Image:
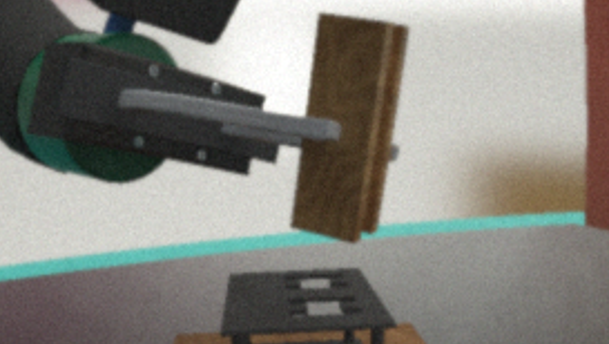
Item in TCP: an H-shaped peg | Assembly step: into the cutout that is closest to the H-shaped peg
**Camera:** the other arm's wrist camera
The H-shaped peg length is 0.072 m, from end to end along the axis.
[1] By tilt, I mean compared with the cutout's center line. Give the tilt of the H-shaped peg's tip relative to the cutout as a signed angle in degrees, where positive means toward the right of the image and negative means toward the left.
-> -10°

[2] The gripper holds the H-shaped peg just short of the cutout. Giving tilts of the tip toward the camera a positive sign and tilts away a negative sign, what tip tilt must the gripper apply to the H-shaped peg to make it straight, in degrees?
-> +7°

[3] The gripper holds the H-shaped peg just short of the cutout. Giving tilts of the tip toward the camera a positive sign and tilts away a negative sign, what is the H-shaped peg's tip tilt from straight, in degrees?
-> -7°

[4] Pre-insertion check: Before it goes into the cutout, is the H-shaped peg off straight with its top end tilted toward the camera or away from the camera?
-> Its top end is tilted 7° toward the camera.

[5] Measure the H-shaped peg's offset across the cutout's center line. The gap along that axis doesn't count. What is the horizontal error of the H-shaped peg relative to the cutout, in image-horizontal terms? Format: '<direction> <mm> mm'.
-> right 4 mm
